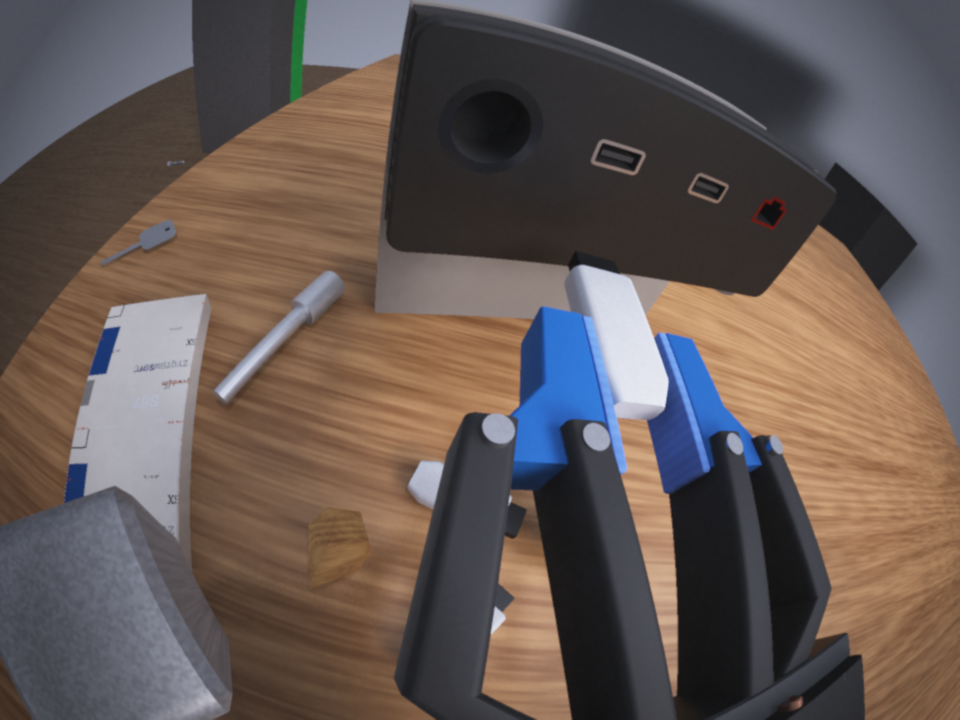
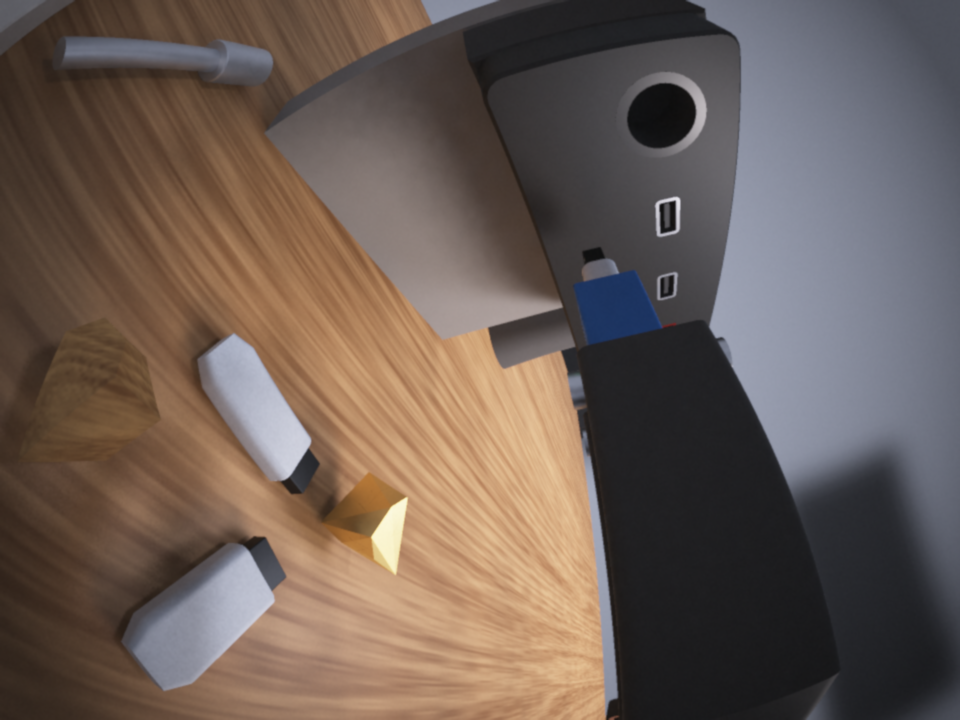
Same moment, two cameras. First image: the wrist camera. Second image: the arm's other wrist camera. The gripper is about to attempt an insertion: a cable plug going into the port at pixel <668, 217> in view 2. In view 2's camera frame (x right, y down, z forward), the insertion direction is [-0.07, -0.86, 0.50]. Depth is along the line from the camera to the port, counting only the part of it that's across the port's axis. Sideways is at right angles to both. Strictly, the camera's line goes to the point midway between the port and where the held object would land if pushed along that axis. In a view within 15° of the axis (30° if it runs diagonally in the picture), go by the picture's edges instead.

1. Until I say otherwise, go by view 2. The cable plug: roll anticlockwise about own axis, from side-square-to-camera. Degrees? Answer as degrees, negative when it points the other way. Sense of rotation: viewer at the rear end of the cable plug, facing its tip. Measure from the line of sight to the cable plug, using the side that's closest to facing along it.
-7
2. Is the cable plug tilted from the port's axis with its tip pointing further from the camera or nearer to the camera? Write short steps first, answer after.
If it were straight, the cable plug would be seen about 50° from end-on
It's seen about 42° from end-on
Its rear end leans 50 - 42 = 8° nearer to the camera, so its tip points further from the camera
Final answer: Further
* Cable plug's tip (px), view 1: (591, 263)
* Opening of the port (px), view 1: (618, 157)
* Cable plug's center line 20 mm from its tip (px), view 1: (610, 319)
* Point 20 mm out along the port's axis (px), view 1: (655, 199)
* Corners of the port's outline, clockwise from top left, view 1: (602, 142), (642, 154), (634, 172), (594, 161)
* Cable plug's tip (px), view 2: (594, 265)
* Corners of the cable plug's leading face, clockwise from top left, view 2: (581, 250), (600, 245), (606, 279), (588, 283)
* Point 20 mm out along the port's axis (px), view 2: (695, 268)
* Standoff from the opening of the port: 12.4 mm
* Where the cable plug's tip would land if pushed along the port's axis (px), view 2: (583, 234)
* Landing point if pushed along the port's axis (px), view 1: (576, 234)
